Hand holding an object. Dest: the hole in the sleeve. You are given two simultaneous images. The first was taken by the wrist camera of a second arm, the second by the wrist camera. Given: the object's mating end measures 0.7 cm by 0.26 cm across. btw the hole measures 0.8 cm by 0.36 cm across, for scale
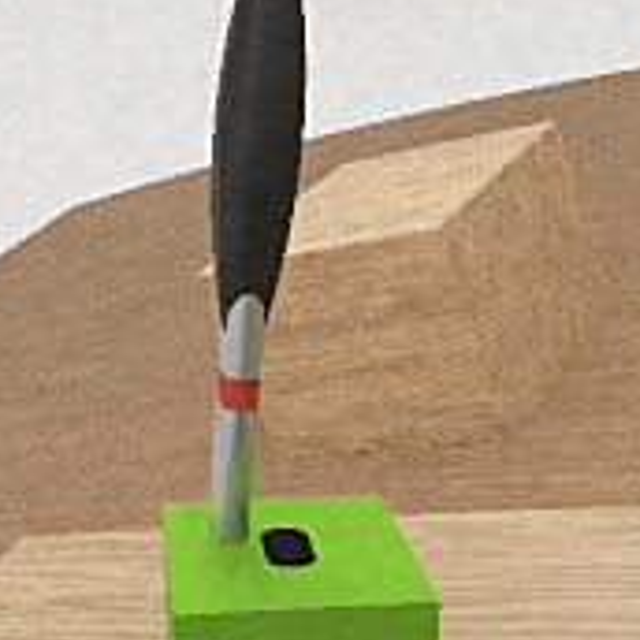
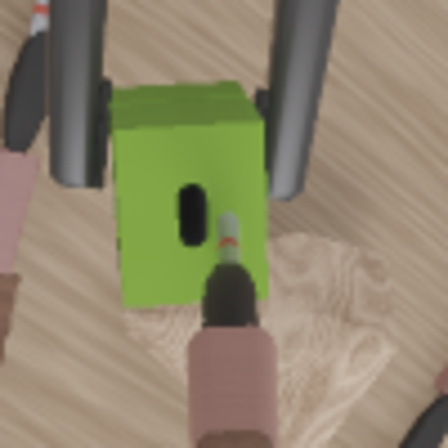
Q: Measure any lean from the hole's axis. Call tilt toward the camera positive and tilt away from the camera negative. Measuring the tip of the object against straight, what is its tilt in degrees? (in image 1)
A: +3°
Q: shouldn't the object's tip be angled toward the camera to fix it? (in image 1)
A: no
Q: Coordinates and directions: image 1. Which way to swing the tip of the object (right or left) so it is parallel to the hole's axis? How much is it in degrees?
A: 5° right
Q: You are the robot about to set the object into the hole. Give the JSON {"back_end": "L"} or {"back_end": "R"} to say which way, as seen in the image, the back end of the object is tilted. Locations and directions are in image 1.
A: {"back_end": "R"}
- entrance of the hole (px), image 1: [287, 547]
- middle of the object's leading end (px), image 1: [227, 529]
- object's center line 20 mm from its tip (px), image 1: [247, 261]
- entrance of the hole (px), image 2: [192, 215]
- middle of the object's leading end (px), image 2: [228, 239]
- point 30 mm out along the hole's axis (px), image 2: [215, 290]
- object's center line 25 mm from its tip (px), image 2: [230, 314]
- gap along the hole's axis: 0 mm
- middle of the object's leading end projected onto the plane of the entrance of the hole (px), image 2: [227, 239]
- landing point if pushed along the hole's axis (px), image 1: [228, 534]
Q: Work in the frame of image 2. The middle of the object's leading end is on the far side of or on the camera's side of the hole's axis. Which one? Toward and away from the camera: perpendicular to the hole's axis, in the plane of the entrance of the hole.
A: far side
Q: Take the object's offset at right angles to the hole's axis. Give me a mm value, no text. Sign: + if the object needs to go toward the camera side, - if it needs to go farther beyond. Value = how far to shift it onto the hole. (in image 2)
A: 4
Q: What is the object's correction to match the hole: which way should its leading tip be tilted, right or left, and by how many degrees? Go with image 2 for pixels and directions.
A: Left, 6 degrees
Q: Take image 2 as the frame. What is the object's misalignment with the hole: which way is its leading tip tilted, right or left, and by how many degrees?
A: Right, 6 degrees
